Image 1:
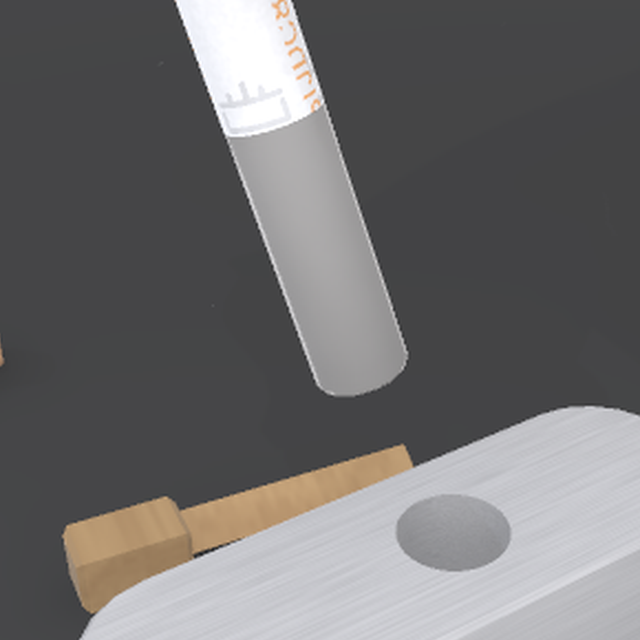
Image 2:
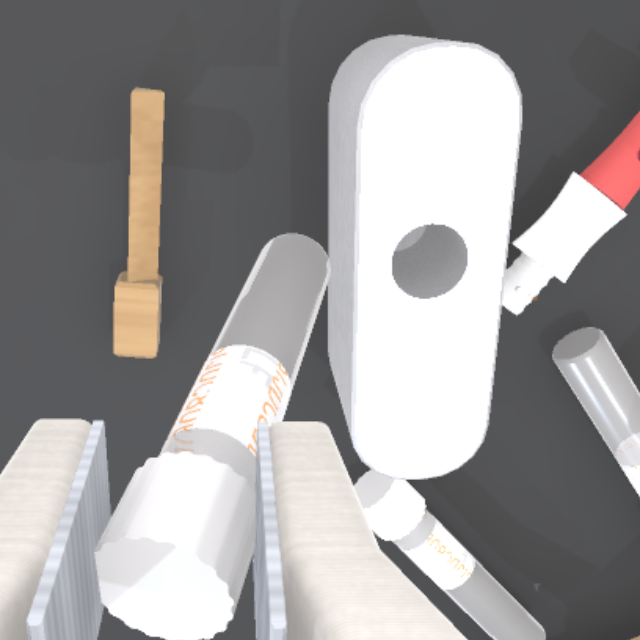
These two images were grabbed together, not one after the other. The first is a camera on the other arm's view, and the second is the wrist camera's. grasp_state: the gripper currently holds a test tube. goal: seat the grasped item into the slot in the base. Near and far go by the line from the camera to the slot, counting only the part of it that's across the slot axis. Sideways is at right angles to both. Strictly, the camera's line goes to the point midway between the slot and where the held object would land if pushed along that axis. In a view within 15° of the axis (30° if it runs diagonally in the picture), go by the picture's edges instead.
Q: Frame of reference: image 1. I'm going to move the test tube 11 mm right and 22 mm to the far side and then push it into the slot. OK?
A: Not yet. That move goes the wrong way. Swing the test tube's back end 16 degrees right and 7 degrees to the near side, pivoting on its tip. Move the test tube 11 mm right and 22 mm to the near side. Then slide it straight in.
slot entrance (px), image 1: [453, 531]
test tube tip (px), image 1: [363, 373]
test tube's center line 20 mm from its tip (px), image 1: [316, 236]
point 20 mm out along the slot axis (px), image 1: [456, 394]
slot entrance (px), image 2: [429, 262]
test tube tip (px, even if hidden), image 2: [295, 265]
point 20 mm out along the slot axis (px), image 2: [458, 297]
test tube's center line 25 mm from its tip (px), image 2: [263, 341]
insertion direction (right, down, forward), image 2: [0.01, -0.46, 0.89]
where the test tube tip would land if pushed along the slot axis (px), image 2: [292, 253]
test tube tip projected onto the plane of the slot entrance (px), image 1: [365, 420]
